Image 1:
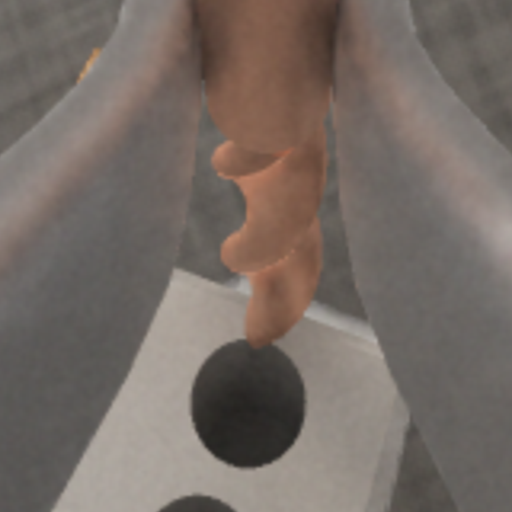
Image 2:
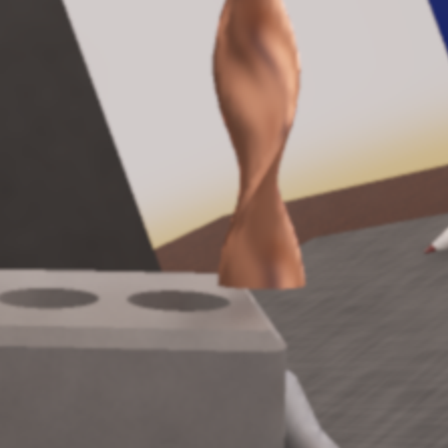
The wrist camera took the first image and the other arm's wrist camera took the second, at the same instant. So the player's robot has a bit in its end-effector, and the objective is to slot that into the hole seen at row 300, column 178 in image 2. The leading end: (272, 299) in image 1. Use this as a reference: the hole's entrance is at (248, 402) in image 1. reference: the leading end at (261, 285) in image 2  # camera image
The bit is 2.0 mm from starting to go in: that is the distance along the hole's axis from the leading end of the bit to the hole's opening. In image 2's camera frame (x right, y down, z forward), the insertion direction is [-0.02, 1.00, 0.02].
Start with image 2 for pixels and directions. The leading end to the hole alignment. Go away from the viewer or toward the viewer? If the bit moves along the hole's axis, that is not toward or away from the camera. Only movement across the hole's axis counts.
Toward
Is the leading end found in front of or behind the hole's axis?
Behind
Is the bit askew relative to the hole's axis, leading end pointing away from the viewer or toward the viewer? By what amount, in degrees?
1° away
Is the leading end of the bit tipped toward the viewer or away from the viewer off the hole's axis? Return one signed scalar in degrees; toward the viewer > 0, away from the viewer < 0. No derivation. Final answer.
-1
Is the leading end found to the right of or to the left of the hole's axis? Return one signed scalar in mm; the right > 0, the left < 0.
10.3
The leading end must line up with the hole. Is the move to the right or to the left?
Left
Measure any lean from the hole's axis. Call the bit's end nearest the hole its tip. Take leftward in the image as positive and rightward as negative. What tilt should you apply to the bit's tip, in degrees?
3°
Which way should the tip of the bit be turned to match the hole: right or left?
Left
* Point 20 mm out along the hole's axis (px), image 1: (245, 343)
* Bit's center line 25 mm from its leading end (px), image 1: (271, 228)
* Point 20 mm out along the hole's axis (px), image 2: (181, 142)
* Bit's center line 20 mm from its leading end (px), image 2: (257, 127)
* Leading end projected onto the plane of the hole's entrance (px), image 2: (260, 300)
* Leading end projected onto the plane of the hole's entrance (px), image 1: (272, 305)
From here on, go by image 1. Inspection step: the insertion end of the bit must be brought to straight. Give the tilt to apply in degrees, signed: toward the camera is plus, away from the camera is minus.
3°
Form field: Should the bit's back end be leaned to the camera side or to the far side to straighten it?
The back end should be leaned 3° to the far side.
